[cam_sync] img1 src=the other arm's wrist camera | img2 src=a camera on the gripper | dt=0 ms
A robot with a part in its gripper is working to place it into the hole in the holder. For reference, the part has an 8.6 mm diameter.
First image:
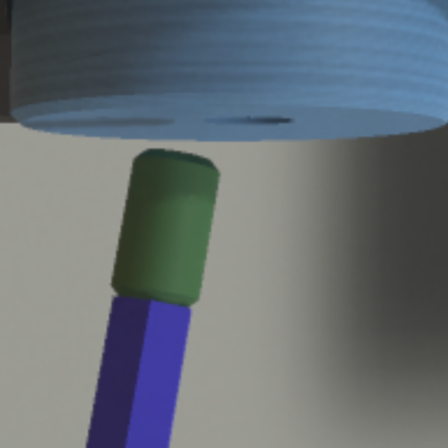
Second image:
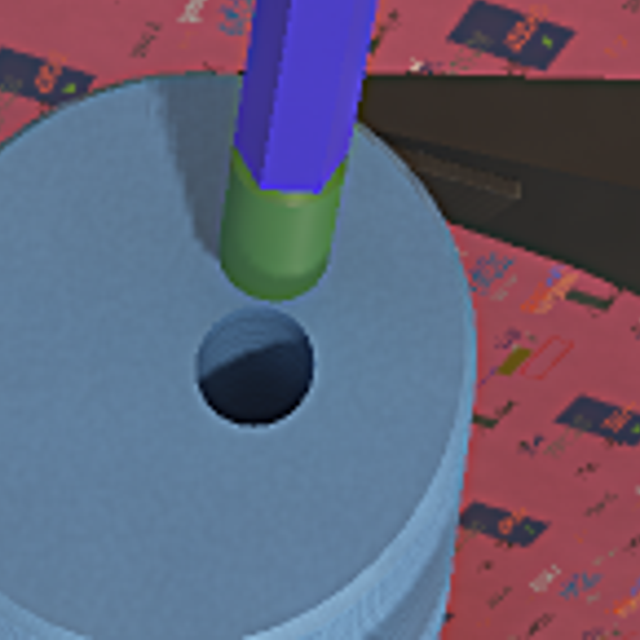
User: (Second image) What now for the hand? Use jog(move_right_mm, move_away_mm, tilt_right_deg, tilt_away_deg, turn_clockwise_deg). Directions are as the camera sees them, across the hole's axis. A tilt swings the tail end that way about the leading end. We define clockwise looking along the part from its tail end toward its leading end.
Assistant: jog(-1.3, -6.7, -6, -9, 0)

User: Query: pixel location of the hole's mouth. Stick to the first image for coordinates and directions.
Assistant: [248, 120]

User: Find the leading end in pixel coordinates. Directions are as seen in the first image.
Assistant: [178, 156]

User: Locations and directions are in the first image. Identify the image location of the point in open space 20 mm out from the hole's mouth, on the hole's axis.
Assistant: [249, 328]

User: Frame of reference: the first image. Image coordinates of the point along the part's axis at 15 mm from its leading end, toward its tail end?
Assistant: [151, 311]

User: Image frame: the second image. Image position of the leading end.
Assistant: [272, 257]

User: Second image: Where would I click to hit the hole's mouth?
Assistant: [255, 365]

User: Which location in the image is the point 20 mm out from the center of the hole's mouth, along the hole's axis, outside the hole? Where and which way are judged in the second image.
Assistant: [254, 254]

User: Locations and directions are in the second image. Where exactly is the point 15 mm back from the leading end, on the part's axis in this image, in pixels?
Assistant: [292, 140]

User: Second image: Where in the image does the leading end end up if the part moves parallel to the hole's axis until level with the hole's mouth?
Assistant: [272, 276]

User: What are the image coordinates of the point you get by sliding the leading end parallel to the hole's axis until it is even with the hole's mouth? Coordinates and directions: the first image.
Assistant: [178, 120]
